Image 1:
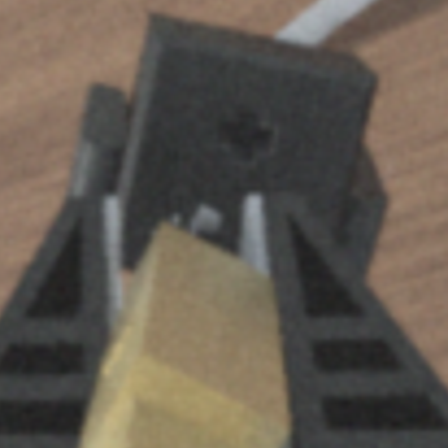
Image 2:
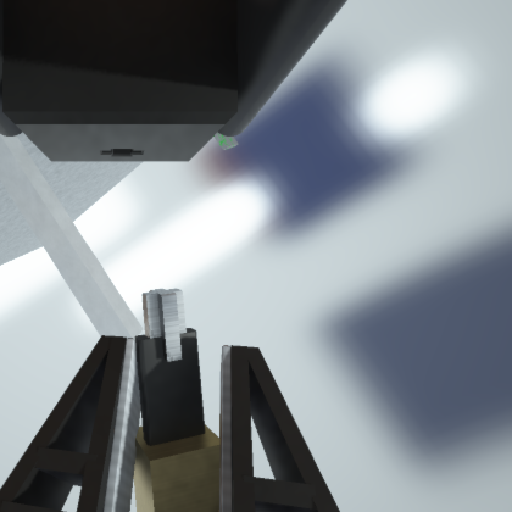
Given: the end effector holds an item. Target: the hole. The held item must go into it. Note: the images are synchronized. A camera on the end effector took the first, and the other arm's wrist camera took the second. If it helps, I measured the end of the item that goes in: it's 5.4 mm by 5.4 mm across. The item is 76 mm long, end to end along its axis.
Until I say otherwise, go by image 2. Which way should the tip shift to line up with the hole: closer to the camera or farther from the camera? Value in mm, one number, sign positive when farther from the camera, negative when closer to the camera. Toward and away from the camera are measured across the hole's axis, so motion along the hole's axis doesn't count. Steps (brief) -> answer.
Image 2: tip at (161, 291), hole at (121, 152)
Image 1: tip at (197, 232), hole at (246, 136)
Let g be the gap along the axis, d the offset away from image 2's camera, and s the offset to the right in image 2
s ≈ 5.9 mm
In image 2 it looks 19.4 mm out along the axis: 0.98 g + 0.18 d - 0.01 s = 19.4
In image 1 it looks 7.2 mm out along the axis: 0.26 g - 0.83 d - 0.5 s = 7.2
Solving: g = 20.9 mm, d = -5.7 mm
Final answer: +5.7
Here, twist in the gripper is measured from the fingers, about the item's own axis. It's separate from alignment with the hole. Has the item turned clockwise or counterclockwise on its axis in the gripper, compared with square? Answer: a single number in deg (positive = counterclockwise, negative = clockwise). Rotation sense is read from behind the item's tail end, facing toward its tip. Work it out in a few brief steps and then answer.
Across its tip, its midline runs from (143, 293) to (179, 288)
Square in the fingers, that would run from (143, 292) to (181, 290)
So it's rolled about 27° clockwise
Final answer: -27
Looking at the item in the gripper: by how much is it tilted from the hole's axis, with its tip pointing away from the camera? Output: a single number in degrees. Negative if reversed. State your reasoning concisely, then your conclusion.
Tip at (161, 291)
20 mm back along its center line: (174, 432)
If it were straight, that would be at (162, 434)
The difference has a component of 1.6 px farther from the camera
At about 3.35 px/mm, that's 1.6 / 3.35 = 0.5 mm
Its tail end leans asin(0.5 / 20) = 1° that way, so its tip points closer to the camera
Final answer: -1
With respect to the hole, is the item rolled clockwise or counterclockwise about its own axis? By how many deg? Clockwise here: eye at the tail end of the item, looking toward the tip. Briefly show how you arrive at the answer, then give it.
Across its tip, its midline runs from (143, 293) to (179, 288)
Matched to the hole, that would run from (142, 293) to (181, 289)
So it's rolled about 15° clockwise
Final answer: clockwise, 15°
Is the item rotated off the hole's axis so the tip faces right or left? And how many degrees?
left, 5°
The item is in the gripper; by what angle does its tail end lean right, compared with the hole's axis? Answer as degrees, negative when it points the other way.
+5
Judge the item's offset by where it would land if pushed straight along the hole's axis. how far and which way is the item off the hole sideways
5.9 mm right
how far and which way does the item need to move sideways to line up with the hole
5.9 mm left
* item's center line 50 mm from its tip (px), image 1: (181, 438)
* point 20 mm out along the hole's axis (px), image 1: (265, 184)
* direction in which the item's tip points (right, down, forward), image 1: [0.09, -0.16, 0.98]
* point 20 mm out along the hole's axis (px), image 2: (121, 280)
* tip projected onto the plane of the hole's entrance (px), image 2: (161, 144)
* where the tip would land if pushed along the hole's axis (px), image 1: (186, 177)
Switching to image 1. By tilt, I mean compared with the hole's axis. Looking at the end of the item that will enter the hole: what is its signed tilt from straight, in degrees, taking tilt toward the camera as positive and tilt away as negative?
-3°
